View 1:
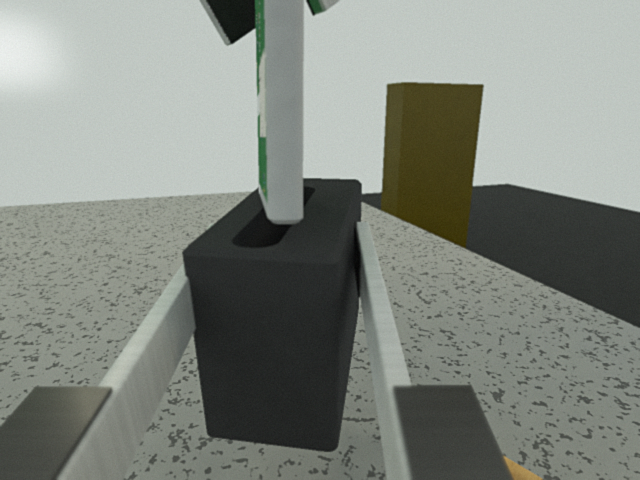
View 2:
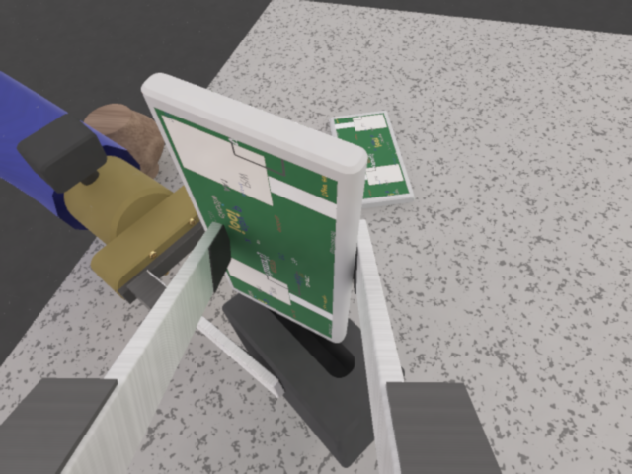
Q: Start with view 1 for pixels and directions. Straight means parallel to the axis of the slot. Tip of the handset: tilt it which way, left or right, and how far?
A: 2° to the right
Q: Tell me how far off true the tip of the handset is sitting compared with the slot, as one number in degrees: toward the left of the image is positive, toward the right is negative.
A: 2°
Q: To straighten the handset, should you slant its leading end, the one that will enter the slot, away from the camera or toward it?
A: away
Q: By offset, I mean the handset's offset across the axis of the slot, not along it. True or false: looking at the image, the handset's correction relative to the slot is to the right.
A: True
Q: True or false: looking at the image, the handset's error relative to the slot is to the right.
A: False
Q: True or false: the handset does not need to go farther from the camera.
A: False
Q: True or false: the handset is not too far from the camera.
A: True
